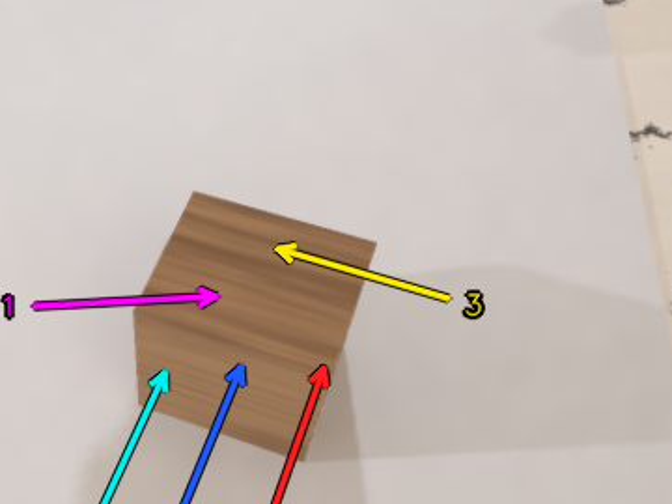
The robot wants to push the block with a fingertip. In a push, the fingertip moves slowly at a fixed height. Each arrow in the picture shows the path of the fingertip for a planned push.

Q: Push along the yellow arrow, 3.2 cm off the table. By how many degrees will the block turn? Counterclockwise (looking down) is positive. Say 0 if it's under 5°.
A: 33
